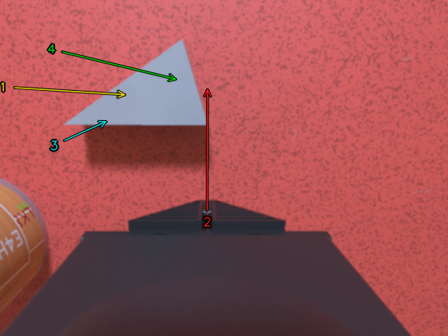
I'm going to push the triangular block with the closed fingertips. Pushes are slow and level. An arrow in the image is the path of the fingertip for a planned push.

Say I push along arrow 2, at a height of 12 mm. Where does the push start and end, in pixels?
From (207, 210) to (207, 89)

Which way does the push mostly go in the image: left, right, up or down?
up

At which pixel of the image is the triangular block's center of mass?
(154, 97)

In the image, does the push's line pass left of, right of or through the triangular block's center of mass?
Right of it

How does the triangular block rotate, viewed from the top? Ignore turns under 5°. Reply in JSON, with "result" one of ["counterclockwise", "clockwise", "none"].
{"result": "counterclockwise"}
